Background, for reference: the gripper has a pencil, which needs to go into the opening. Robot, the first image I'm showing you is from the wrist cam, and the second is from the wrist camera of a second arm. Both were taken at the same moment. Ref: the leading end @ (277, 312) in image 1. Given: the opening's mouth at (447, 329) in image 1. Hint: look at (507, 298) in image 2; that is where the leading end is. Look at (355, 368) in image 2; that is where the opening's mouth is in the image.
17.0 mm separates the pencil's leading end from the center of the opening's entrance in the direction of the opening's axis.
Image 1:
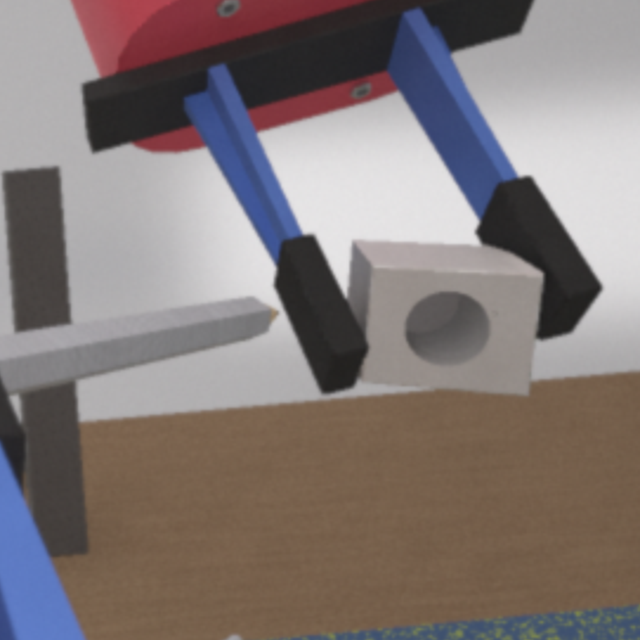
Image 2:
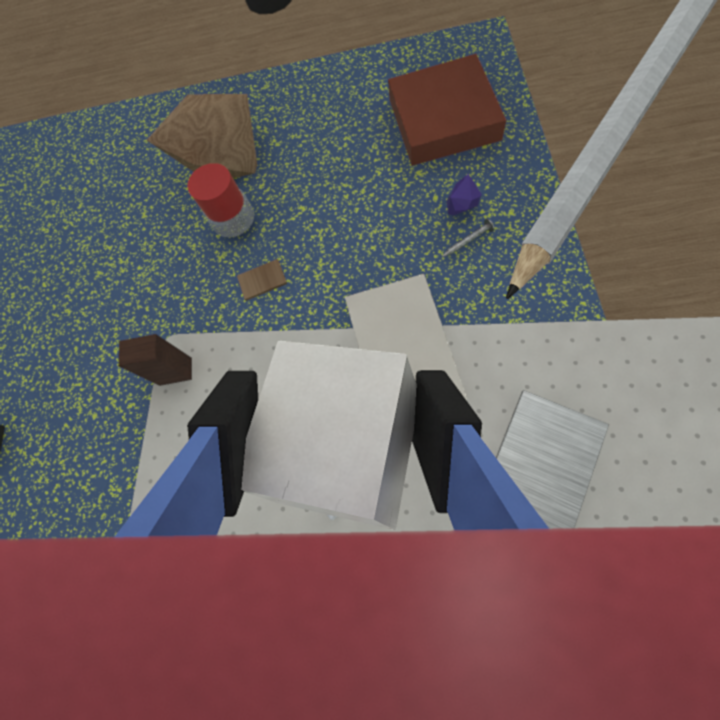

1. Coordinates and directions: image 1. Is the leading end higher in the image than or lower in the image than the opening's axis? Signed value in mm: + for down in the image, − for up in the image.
-4.7
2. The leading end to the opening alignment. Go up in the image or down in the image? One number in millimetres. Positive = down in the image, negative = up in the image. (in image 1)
4.7
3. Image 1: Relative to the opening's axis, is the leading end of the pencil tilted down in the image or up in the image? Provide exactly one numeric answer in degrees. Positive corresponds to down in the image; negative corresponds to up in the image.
6
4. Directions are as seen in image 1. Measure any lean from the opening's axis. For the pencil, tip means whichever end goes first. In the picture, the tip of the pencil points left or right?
right
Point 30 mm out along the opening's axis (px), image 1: (488, 375)
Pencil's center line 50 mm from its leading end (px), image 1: (138, 339)
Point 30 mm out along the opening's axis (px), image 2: (383, 254)
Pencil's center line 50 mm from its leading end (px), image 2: (627, 111)
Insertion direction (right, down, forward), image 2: [-0.22, 0.90, -0.37]
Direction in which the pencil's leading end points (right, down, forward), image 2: [-0.56, 0.82, -0.12]
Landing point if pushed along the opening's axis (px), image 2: (498, 375)
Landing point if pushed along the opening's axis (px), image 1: (272, 292)
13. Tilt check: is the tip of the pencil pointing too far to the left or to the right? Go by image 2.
left
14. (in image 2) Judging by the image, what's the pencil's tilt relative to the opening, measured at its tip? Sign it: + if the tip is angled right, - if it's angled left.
-22°
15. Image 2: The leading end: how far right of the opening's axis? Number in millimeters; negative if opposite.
28.1
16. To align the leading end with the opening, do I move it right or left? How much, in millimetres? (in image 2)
Left, 28.1 mm
